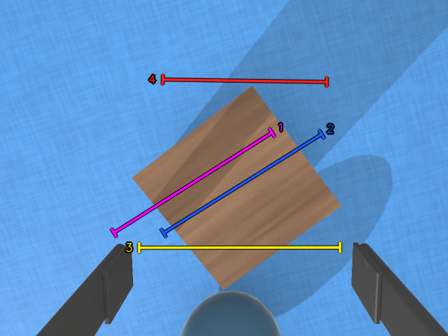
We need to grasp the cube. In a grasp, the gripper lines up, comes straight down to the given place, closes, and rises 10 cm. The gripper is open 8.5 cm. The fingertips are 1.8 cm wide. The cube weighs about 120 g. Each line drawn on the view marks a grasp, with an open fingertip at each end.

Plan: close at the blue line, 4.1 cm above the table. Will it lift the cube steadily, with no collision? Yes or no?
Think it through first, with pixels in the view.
Open fingertips: (163, 232) and (321, 134)
Way in: clear.
The fingers overlap it by 1.8 cm from their tips.
Width at the pads: 6.0 cm
Once gripped, the pads press on it about 5° from head-on.
Weight: about 120 g
Center of mass: (238, 174), 0.2 cm horizontally from the middle of where it's gripped
The pads can hold that.
Answer: Yes
